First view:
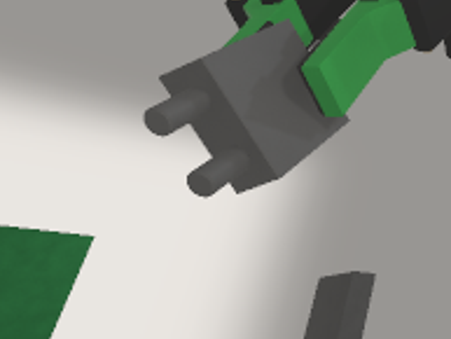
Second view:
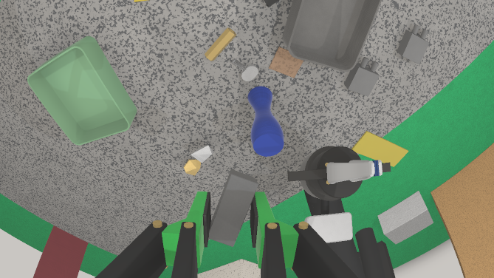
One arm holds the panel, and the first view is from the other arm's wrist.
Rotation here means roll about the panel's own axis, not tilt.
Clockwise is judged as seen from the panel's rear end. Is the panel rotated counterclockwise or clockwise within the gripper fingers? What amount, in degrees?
clockwise, 20°
